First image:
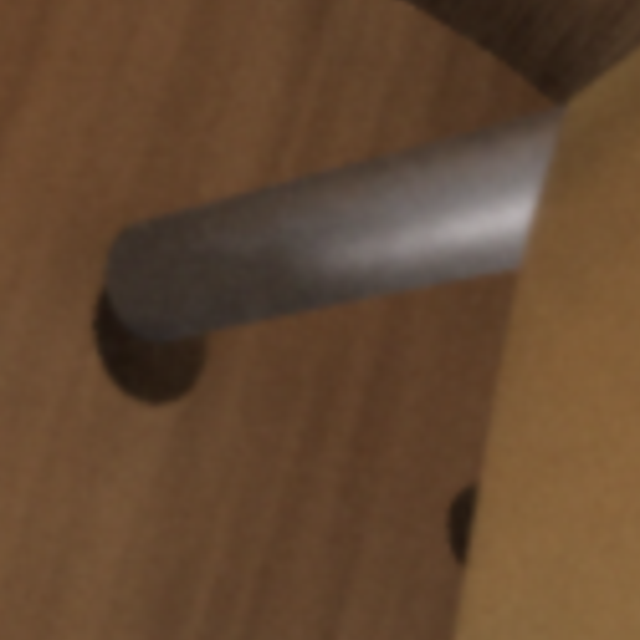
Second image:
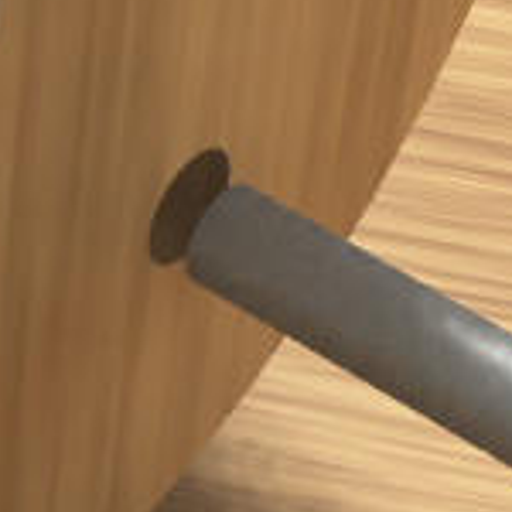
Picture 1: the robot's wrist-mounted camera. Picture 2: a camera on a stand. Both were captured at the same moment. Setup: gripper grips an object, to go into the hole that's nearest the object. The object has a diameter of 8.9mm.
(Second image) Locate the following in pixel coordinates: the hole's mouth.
(189, 207)

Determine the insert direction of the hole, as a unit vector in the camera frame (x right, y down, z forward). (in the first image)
[-0.58, 0.17, 0.80]

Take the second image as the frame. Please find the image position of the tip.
(219, 232)

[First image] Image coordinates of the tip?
(155, 280)

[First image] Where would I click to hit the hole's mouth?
(151, 333)

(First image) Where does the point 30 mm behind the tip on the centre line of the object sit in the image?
(448, 210)

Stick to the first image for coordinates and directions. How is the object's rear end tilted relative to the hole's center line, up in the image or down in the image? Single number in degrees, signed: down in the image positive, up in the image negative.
0

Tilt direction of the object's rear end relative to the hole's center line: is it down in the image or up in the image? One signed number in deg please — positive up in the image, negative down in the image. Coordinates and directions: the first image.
0

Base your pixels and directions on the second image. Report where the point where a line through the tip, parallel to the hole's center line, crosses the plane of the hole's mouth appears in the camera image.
(202, 222)

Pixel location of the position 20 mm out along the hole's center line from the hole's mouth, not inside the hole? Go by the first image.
(337, 293)

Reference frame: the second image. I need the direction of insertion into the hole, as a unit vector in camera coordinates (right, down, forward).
[-0.72, -0.40, 0.56]

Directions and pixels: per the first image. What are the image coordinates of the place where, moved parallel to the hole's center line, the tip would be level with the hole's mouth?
(140, 284)

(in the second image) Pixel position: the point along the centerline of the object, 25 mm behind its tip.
(484, 384)

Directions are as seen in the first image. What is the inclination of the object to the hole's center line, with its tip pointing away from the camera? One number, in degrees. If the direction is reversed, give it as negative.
0

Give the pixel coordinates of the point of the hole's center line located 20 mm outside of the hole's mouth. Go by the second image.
(398, 327)

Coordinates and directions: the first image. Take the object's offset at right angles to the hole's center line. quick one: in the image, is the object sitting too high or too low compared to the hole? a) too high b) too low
a

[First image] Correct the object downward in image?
Yes
